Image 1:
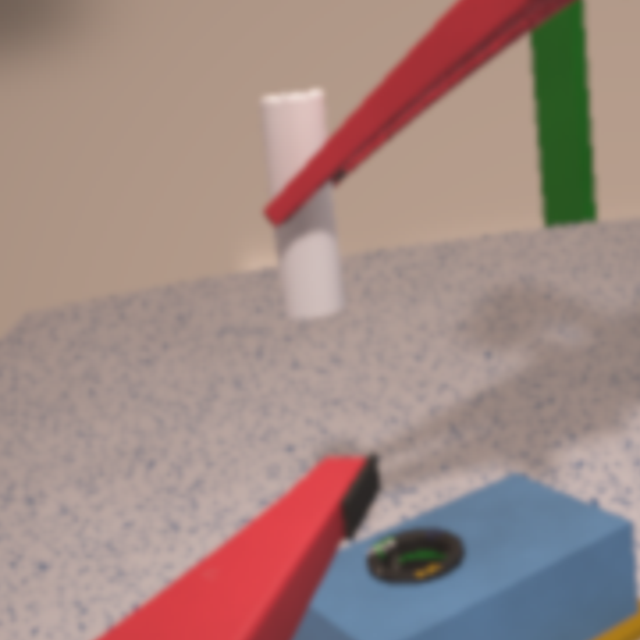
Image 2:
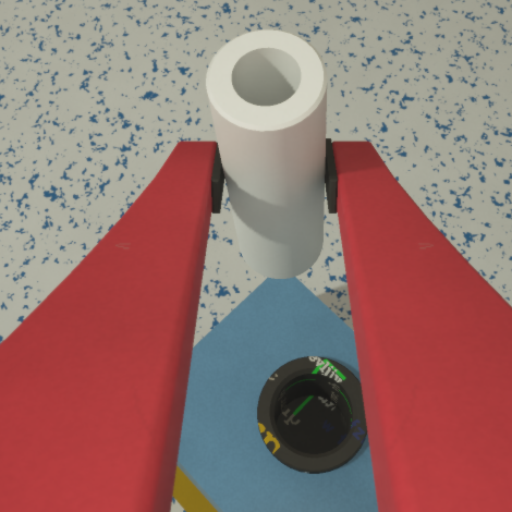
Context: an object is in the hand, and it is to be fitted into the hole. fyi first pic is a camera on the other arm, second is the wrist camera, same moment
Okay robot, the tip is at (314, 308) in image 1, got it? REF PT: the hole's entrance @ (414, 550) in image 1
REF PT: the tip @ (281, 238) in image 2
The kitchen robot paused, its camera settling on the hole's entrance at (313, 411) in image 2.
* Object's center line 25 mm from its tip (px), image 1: (303, 220)
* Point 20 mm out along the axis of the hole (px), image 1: (404, 493)
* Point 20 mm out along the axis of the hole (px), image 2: (315, 393)
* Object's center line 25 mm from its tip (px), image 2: (276, 184)
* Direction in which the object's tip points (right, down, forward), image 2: [0.04, 0.48, 0.88]
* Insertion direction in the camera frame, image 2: [0.02, 0.51, 0.86]
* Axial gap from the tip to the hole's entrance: 81.8 mm
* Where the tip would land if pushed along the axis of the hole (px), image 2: (283, 355)
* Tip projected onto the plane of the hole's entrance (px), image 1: (360, 565)

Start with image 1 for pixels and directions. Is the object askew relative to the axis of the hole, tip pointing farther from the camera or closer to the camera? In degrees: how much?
2° farther

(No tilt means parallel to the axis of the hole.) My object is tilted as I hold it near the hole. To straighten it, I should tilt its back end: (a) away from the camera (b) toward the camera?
a

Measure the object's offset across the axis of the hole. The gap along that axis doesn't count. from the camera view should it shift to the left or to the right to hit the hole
to the right

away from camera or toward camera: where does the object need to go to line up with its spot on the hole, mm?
away from camera, 3.3 mm

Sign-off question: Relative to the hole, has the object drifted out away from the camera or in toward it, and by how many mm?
In toward the camera, 3.3 mm
